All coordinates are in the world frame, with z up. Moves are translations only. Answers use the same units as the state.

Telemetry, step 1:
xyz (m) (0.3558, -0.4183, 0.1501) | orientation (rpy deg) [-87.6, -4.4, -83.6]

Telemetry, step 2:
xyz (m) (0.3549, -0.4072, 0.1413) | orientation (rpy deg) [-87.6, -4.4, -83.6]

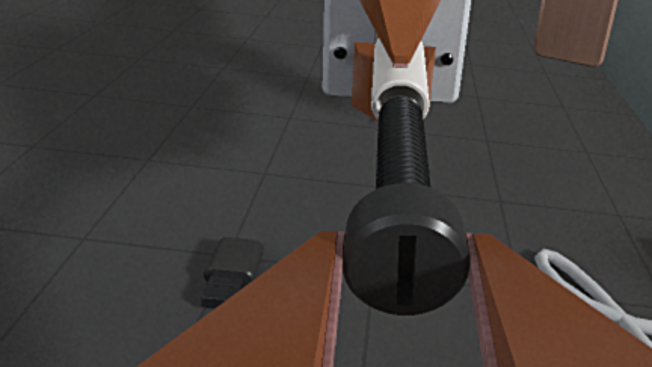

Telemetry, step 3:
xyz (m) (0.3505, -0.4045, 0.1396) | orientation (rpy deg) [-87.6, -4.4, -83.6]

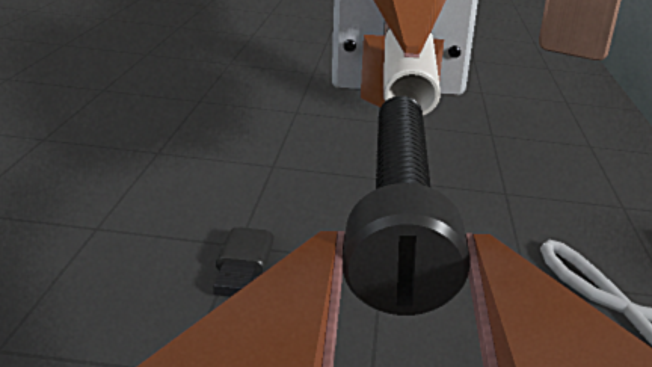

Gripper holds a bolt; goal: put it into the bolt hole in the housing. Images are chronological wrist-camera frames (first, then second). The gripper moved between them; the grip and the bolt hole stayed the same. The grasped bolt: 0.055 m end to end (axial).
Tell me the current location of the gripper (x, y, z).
(0.3505, -0.4045, 0.1396)

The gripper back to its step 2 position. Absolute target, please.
(0.3549, -0.4072, 0.1413)
